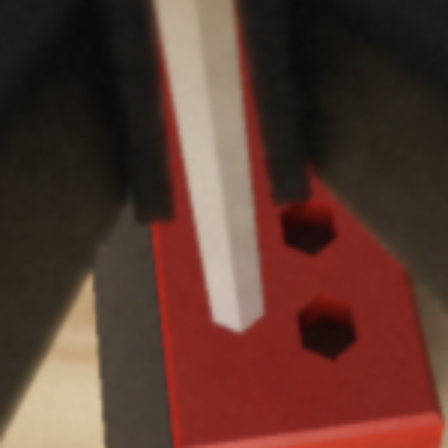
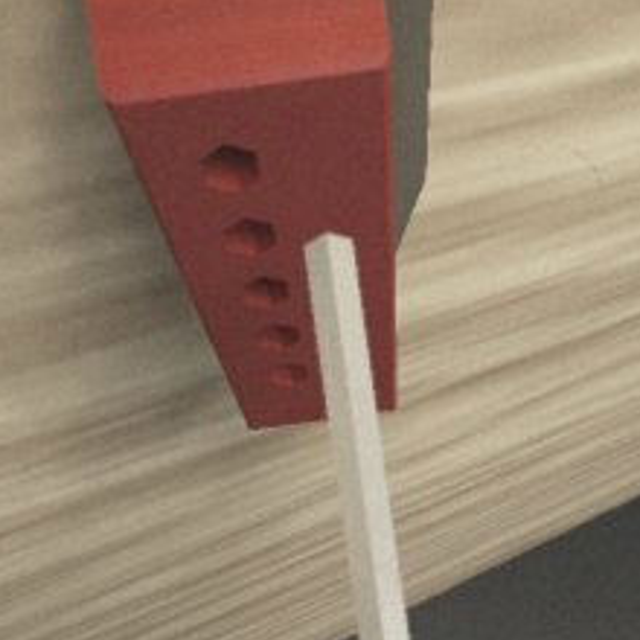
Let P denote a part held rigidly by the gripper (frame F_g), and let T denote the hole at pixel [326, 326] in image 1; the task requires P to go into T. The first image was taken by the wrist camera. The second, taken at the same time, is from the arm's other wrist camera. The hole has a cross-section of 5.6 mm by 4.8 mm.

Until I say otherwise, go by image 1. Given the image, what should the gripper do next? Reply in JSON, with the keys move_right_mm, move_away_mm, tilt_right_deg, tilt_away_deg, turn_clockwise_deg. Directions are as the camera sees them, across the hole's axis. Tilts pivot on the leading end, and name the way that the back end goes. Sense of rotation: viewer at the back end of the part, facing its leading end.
{"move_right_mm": 7.4, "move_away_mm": 0.5, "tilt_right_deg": 0, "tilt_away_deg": 2, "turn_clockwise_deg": 0}
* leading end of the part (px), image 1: (236, 303)
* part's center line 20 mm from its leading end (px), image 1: (223, 208)
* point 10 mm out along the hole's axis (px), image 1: (325, 281)
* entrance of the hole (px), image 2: (231, 169)
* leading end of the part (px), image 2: (328, 249)
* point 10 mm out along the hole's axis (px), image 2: (247, 285)
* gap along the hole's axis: 7.9 mm
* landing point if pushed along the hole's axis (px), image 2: (315, 158)
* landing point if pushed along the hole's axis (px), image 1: (241, 337)
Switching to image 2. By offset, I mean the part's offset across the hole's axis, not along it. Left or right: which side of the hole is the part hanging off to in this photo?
right
